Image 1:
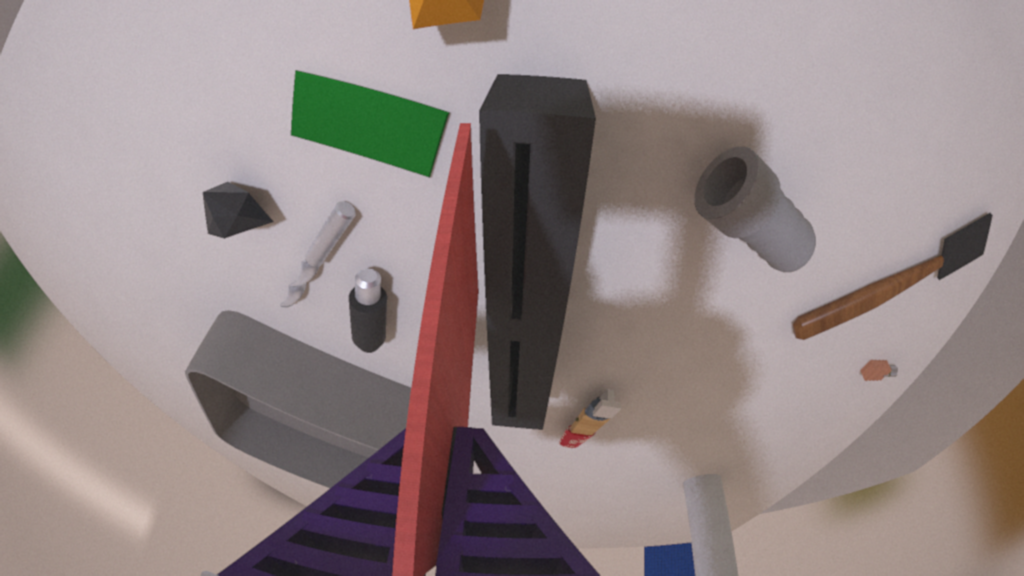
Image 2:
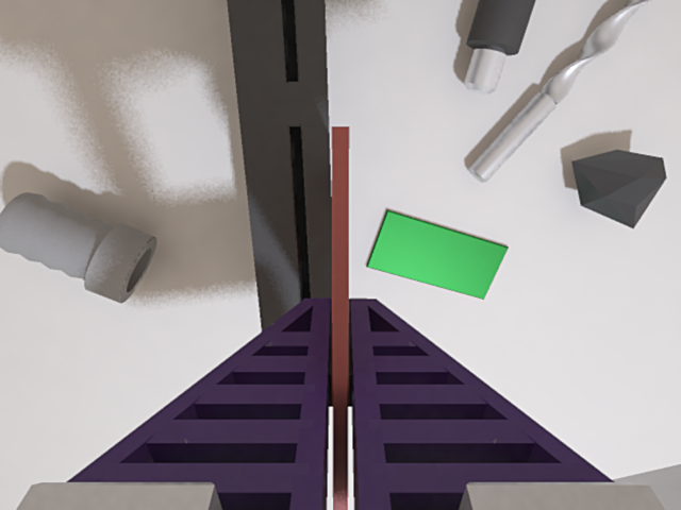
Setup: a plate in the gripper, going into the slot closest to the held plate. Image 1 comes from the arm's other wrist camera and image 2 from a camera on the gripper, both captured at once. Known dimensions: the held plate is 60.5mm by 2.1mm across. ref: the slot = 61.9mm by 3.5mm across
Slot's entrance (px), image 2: (301, 229)
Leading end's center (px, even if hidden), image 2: (340, 266)
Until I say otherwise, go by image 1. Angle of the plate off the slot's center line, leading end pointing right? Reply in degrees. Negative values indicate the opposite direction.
-6
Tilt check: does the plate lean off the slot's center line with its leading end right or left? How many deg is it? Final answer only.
Left, 6°
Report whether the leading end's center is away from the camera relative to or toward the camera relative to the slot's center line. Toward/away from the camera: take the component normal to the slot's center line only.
Toward
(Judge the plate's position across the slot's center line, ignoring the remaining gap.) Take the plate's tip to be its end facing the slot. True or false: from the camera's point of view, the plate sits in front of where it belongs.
True
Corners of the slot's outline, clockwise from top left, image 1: (515, 144), (530, 144), (521, 320), (510, 319)
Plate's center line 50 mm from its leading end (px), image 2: (340, 312)
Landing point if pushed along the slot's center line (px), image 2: (339, 260)
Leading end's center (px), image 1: (471, 225)
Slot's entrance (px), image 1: (518, 247)
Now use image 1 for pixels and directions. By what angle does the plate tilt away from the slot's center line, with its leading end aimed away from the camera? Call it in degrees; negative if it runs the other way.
-11
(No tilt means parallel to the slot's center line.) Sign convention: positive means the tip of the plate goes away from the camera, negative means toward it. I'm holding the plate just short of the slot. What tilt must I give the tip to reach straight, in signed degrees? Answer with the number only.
11
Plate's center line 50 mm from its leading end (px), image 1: (449, 430)
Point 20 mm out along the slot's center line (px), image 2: (300, 249)
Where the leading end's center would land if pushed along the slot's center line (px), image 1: (475, 211)
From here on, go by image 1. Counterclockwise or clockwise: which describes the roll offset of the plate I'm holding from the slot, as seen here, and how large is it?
Clockwise, 2°.
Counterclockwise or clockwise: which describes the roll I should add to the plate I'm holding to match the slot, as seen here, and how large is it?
Counterclockwise, 2°.
